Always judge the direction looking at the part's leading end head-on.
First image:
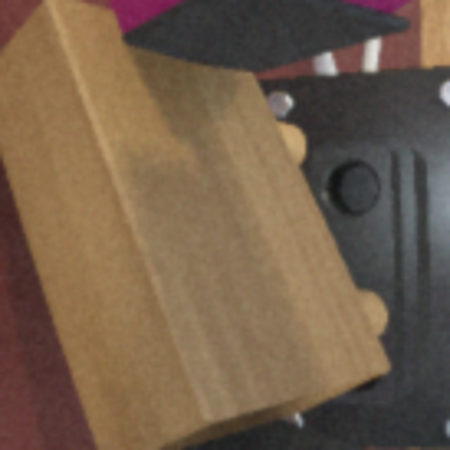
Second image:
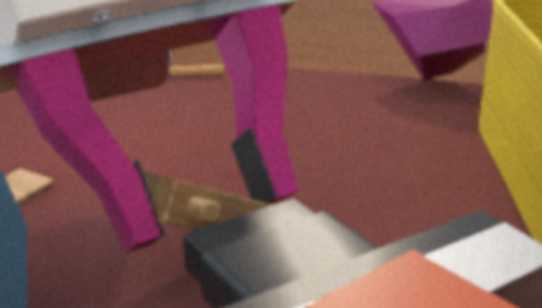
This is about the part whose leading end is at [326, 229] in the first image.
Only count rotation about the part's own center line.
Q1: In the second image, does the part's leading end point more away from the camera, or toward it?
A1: Toward
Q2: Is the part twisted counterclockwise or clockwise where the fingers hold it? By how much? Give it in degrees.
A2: Clockwise, 30.1°
